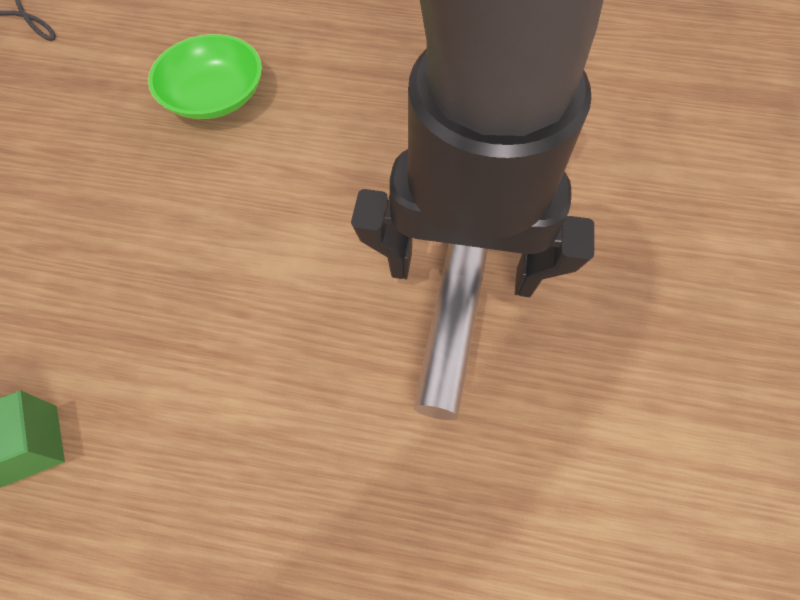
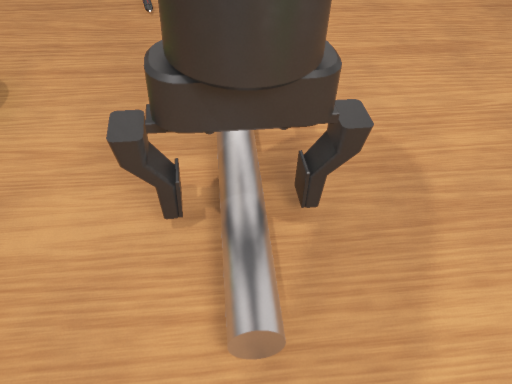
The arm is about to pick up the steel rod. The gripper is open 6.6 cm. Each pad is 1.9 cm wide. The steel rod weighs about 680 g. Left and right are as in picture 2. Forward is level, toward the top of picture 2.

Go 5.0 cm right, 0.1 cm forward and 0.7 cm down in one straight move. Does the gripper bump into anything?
Yes.
